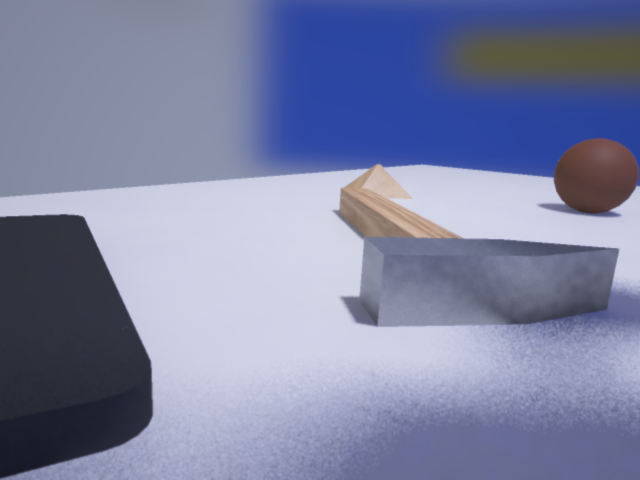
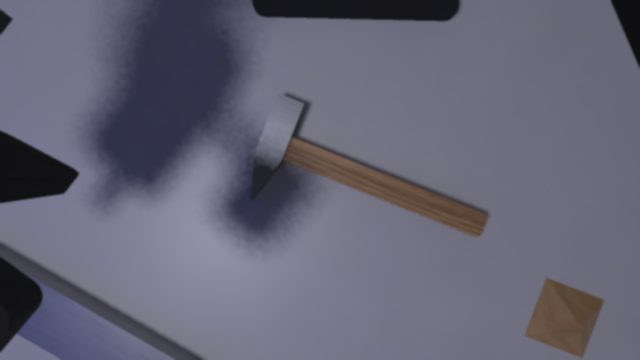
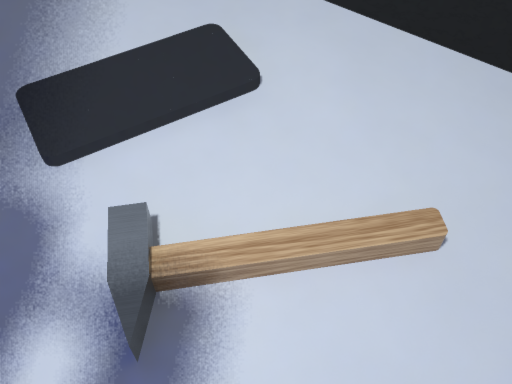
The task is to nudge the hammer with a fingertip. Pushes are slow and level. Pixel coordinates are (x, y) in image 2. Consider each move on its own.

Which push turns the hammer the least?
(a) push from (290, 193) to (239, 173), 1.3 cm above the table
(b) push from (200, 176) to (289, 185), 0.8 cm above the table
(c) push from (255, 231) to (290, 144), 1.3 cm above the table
(c)

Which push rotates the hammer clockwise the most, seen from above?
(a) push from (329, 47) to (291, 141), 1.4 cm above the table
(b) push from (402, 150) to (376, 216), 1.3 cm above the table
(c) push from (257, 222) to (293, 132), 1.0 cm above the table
(b)

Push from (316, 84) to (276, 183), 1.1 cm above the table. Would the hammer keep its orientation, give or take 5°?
Yes.
